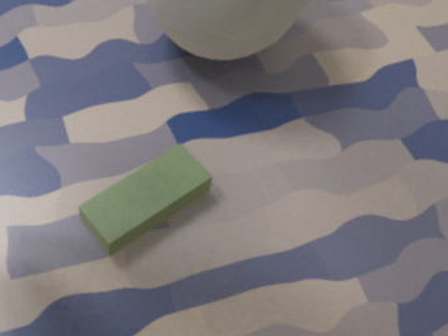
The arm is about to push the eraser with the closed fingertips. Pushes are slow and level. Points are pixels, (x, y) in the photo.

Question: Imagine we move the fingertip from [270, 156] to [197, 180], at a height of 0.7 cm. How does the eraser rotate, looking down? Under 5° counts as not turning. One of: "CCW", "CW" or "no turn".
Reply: no turn
